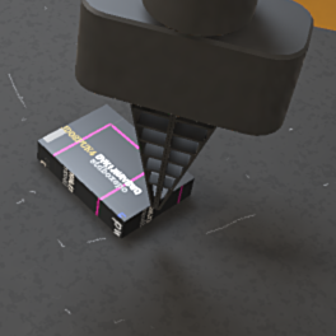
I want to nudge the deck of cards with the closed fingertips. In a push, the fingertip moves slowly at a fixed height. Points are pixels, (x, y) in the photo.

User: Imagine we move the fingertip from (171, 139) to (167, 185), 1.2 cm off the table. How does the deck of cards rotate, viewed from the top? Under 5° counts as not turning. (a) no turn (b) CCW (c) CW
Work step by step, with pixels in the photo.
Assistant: In the photo, it goes mostly down.
The center of mass is at (113, 167).
The push's line passes right of the center of mass.
Pushing down, right of the center of mass, turns it clockwise.
Answer: c
